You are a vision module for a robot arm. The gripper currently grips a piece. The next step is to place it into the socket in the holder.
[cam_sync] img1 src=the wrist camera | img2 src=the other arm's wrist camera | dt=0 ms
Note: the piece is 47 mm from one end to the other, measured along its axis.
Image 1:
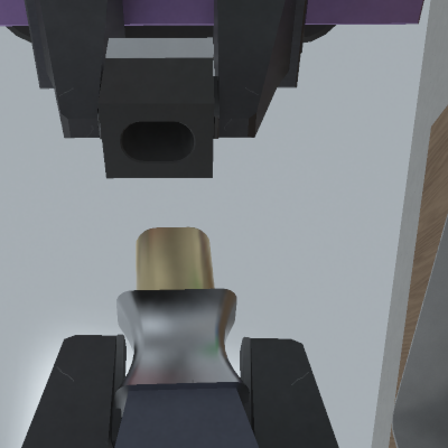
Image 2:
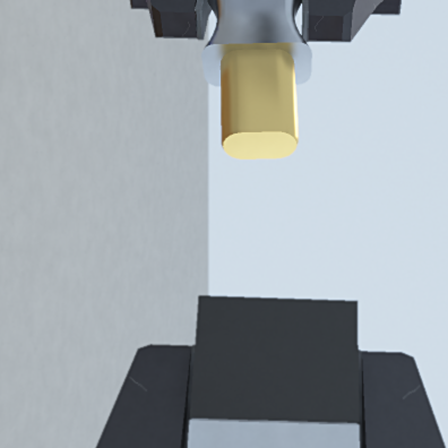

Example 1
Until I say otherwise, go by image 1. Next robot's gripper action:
Swing the piece's rear end 3° left, pivoting on its tip. Shift the piece 3 mm left and 1 mm away from the camera. Then guide it straight in.
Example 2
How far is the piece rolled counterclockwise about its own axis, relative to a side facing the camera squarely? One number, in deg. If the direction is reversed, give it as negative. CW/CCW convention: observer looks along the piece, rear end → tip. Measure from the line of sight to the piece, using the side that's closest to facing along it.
-3
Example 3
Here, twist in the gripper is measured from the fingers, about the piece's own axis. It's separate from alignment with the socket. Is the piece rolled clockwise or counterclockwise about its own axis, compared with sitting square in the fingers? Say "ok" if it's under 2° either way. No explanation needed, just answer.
ok
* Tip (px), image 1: (172, 243)
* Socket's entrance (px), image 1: (157, 142)
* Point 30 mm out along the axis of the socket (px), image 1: (150, 253)
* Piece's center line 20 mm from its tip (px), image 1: (178, 338)
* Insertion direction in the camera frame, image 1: [0.01, -0.78, 0.62]
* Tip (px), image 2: (260, 145)
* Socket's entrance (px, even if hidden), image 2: (277, 323)
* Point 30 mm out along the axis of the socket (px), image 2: (283, 138)
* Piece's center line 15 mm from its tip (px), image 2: (257, 64)
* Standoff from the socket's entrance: 28 mm
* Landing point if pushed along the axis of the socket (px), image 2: (252, 321)
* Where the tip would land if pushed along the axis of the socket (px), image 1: (176, 140)
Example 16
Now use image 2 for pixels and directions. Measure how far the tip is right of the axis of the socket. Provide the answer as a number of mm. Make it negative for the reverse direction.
-3
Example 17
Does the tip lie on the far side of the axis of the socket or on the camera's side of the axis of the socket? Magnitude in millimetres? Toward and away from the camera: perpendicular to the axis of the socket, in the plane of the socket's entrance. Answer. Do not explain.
0 mm
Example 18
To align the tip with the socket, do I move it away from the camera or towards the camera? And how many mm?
0 mm
